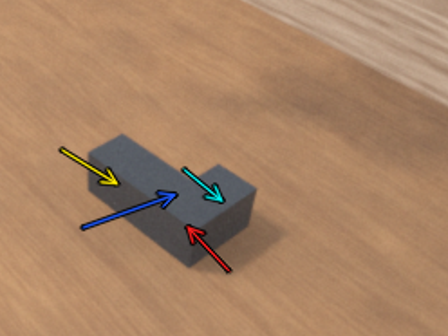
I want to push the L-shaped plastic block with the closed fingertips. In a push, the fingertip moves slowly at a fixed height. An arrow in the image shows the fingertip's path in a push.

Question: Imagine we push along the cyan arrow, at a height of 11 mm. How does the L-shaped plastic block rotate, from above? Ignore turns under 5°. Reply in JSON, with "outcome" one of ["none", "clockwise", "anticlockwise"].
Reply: {"outcome": "clockwise"}
